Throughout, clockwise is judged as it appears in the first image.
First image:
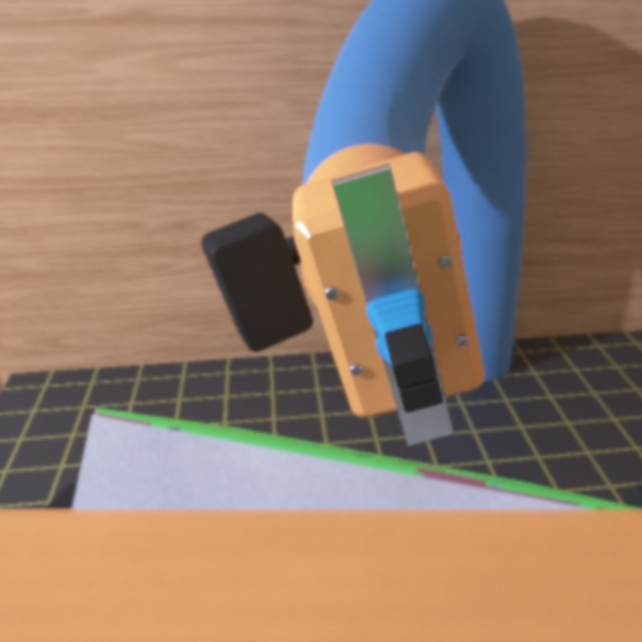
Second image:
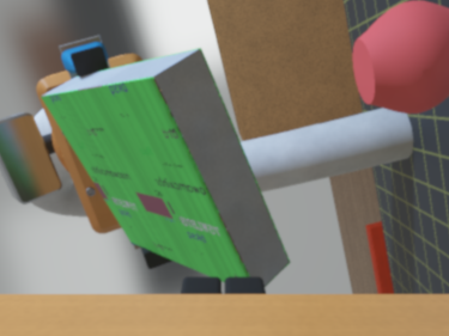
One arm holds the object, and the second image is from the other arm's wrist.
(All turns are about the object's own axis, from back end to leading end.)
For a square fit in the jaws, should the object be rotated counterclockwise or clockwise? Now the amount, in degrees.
counterclockwise, 11 degrees
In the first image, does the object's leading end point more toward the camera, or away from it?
away
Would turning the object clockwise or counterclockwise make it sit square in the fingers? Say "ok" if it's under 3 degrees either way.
counterclockwise
